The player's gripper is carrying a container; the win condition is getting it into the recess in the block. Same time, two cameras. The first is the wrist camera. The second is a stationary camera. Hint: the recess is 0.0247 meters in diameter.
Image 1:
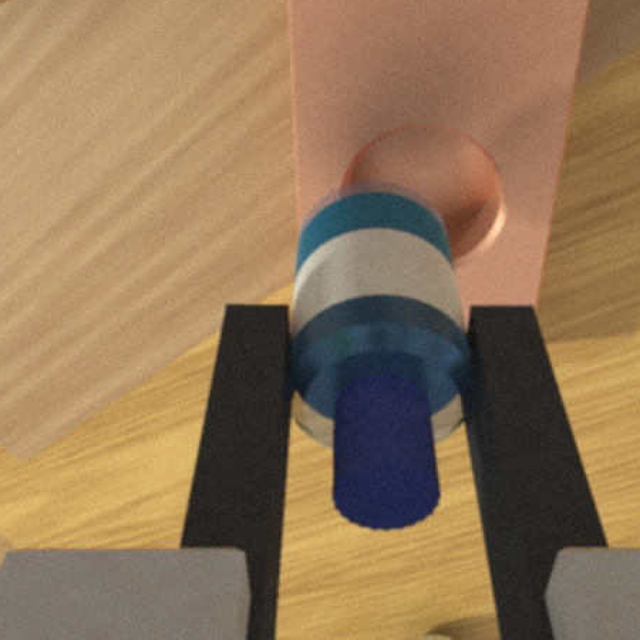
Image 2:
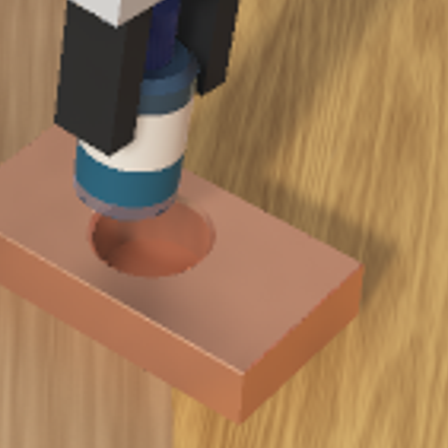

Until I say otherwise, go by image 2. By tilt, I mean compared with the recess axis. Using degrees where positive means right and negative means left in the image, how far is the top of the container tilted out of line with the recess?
6°
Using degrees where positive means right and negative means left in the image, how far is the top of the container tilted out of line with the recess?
6°
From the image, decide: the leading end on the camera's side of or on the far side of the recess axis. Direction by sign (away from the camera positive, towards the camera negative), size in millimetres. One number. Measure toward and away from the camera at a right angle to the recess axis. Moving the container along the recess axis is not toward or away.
-5
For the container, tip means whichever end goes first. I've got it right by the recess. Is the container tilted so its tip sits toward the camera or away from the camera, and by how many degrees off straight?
Tip toward the camera, 3°
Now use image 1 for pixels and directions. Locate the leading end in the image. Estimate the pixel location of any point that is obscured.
(372, 239)
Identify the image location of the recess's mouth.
(422, 204)
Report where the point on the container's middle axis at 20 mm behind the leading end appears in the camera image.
(377, 328)
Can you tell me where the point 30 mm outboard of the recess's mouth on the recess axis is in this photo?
(418, 312)
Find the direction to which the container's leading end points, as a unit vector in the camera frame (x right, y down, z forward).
[-0.01, -0.62, 0.78]
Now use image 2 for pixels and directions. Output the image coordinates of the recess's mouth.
(151, 233)
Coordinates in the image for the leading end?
(124, 193)
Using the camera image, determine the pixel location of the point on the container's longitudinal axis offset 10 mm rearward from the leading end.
(130, 153)
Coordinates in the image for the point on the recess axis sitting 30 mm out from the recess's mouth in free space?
(153, 118)
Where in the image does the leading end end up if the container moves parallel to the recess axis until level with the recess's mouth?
(124, 247)
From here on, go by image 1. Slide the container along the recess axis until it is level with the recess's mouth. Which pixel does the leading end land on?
(378, 193)
